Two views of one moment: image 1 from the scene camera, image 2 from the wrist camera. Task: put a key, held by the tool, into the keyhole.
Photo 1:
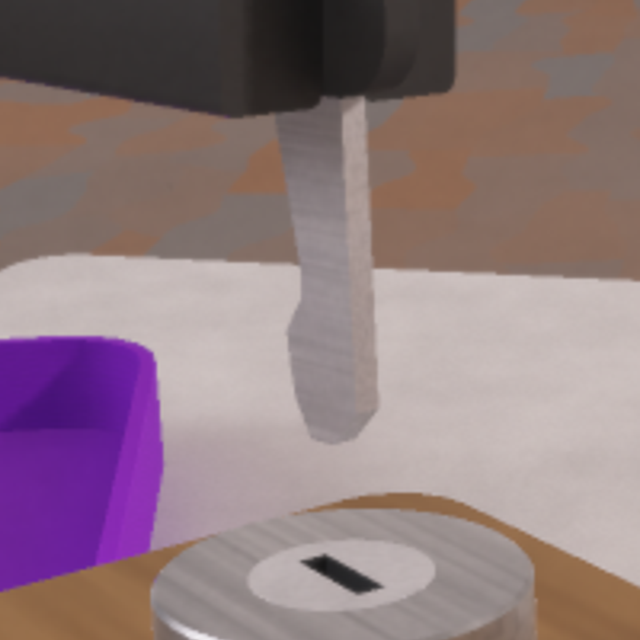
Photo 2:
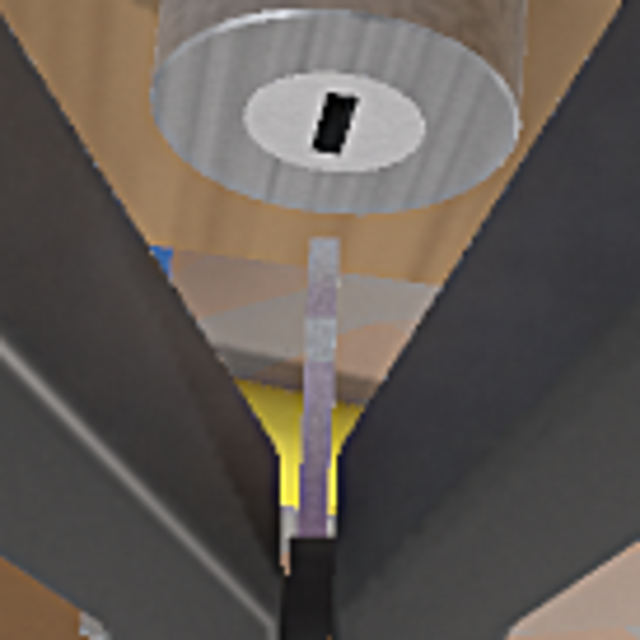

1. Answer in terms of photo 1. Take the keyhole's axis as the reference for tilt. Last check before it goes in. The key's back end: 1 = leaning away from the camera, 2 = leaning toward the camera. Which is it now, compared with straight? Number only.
1
